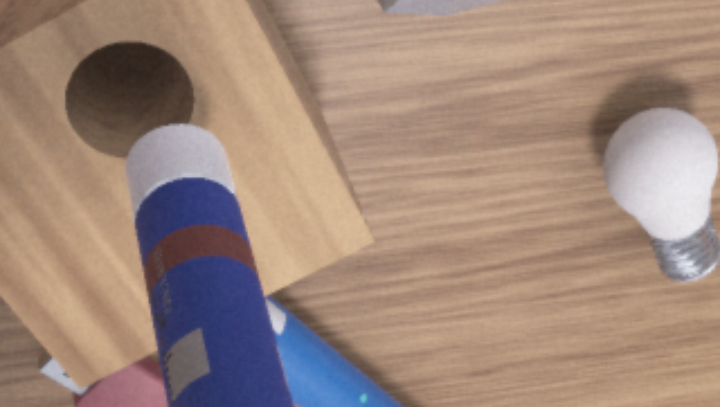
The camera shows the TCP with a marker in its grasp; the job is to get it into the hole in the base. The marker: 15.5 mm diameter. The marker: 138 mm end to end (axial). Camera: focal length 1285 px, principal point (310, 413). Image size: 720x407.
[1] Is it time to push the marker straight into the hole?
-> No. Tilt the marker's tail end 6 degrees toward the camera, pivoting on its leading end. Move the marker 4.8 mm left and 6.0 mm toward the camera. Then guide it straight in.
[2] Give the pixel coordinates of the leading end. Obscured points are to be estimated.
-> (175, 163)
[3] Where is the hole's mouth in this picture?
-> (130, 101)
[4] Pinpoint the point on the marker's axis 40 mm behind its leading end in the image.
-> (217, 346)
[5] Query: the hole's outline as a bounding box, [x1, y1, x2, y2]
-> [65, 41, 193, 157]
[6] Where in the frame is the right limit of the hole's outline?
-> (193, 89)
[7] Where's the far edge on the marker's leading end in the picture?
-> (182, 197)
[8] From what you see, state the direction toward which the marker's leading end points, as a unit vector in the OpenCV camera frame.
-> [-0.21, -0.73, 0.65]
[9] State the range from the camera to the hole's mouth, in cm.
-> 20.5 cm
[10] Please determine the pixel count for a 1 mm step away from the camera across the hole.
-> 5.9
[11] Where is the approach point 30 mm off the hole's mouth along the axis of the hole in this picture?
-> (150, 207)
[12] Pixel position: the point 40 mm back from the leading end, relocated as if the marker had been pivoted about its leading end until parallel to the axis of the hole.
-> (212, 323)
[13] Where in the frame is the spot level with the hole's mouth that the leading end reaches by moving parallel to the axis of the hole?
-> (167, 130)
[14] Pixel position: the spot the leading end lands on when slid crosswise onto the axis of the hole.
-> (136, 134)
